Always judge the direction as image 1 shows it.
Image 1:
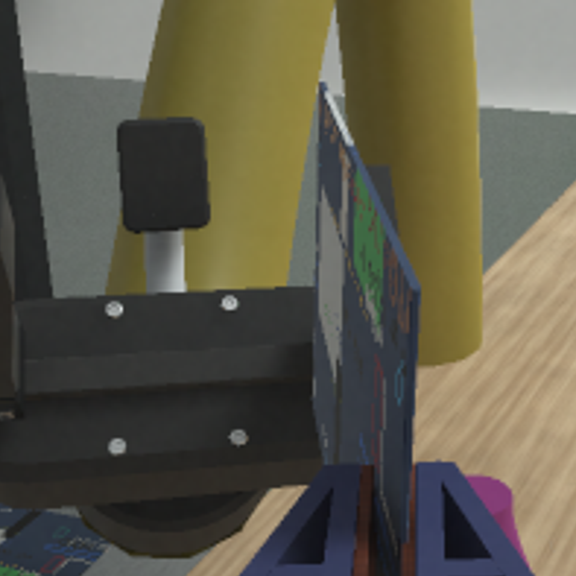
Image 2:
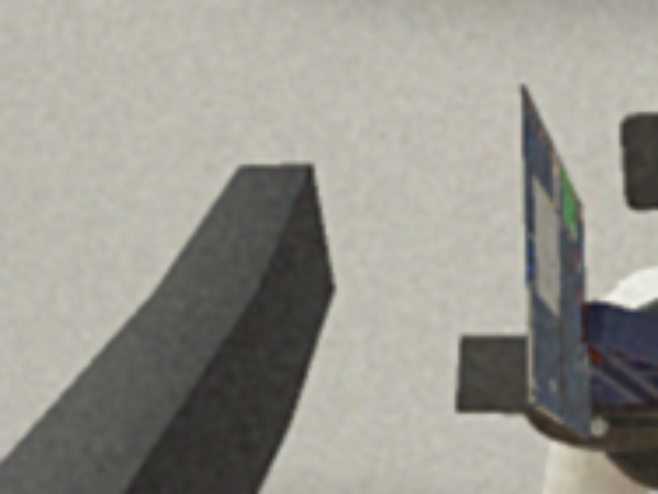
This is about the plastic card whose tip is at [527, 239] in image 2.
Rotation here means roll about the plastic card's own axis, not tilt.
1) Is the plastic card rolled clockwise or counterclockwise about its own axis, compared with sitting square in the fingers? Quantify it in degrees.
4.5° clockwise
